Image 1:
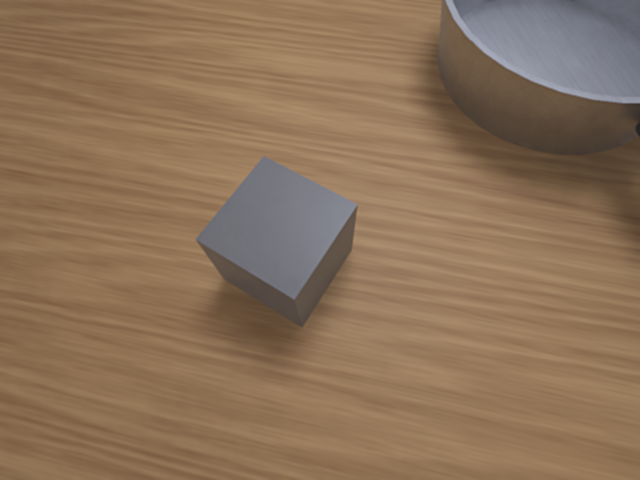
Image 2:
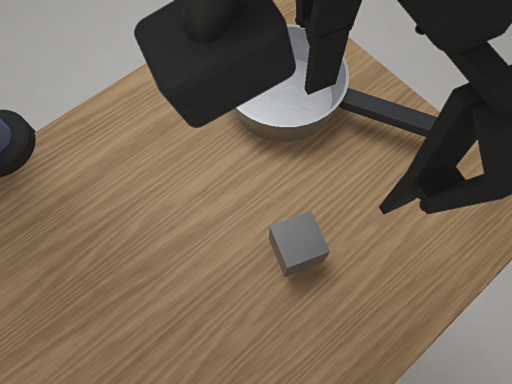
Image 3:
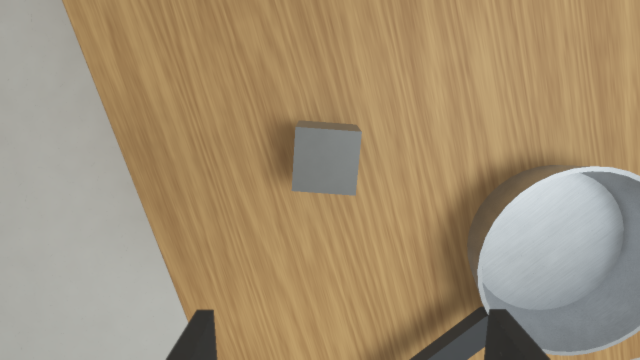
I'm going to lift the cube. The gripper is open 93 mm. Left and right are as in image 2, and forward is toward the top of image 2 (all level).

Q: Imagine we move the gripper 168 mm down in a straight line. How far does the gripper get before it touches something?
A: All the way
